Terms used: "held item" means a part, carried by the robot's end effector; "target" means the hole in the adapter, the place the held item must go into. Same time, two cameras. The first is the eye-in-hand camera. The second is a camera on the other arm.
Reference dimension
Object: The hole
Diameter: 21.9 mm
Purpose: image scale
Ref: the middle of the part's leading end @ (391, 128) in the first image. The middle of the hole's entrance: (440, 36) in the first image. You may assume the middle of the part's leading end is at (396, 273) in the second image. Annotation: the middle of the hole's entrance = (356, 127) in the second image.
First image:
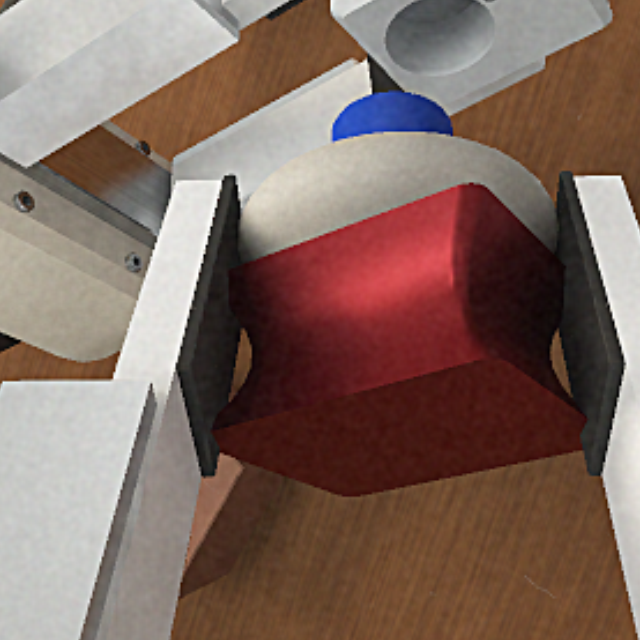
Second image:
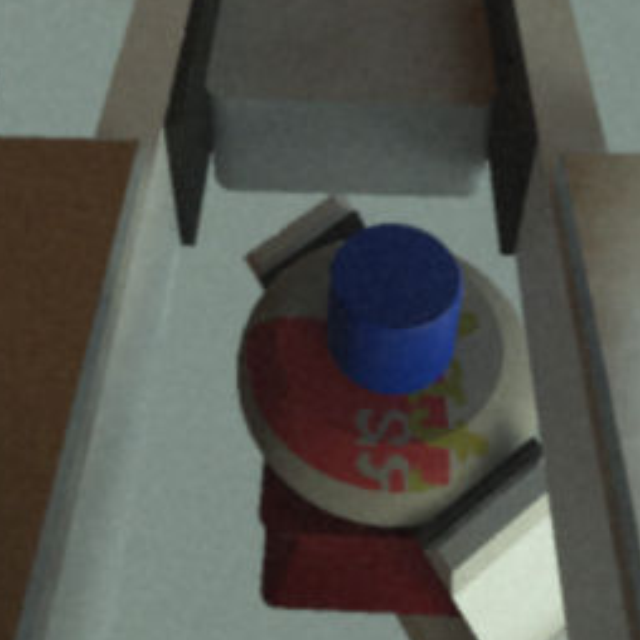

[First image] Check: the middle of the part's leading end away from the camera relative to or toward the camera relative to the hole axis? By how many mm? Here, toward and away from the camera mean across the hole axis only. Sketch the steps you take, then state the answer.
The first image: tip at (391, 128), hole at (440, 36)
The second image: tip at (396, 273), hole at (356, 127)
Let g be the gap along the axis, d the offset away from the first image's camera, and s the offset to the right in the first image
s ≈ -11.7 mm
In the first image it looks 14.3 mm out along the axis: 0.7 g + 0.72 d + 0.03 s = 14.3
In the second image it looks 7.0 mm across the axis (right is positive): -0.9 d - 0.43 s = 7.0
Solving: g = 23.2 mm, d = -2.2 mm
So: Toward, 2.2 mm

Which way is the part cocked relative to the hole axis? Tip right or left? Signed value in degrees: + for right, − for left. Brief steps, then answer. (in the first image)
Tip at (391, 128)
50 mm back along its center line: (406, 397)
If it were straight, that would be at (425, 388)
The difference has a component of 21.0 px left
At about 6.83 px/mm, that's 21.0 / 6.83 = 3.1 mm
Its tail end leans asin(3.1 / 50) = 4° that way, so its tip points right
So: 4

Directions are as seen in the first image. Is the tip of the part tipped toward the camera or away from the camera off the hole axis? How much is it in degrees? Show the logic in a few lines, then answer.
If it were straight, the part would be seen about 50° from end-on
It's seen about 53° from end-on
Its tail end leans 53 - 50 = 3° away from the camera, so its tip points toward the camera
So: Toward, 3°

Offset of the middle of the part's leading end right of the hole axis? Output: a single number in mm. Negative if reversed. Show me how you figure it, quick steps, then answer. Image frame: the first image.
Tip at (391, 128), hole at (440, 36)
Gap along the axis ≈ 23.3 mm
Pushed straight in, it lands at (380, 38)
Its miss has a component of 59.6 px left
Scale that way ≈ 5.1 px/mm
Offset = 59.6 / 5.1 = 11.7 mm
So: -11.7

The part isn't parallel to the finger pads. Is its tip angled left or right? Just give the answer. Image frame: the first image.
Left

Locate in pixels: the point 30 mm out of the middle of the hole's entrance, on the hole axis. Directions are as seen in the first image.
(462, 154)

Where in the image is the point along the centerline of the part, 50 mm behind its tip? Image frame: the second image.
(379, 450)

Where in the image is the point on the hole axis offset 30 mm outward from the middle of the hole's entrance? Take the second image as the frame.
(353, 246)

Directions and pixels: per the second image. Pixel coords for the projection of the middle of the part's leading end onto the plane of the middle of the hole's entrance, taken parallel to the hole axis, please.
(403, 177)

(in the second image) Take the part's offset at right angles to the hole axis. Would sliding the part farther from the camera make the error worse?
No

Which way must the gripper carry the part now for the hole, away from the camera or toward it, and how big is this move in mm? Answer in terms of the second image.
Away from the camera, 9.4 mm.

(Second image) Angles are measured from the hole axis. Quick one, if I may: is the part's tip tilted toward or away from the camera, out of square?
Away

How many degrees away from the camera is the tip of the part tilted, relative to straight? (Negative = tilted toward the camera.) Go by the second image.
4°
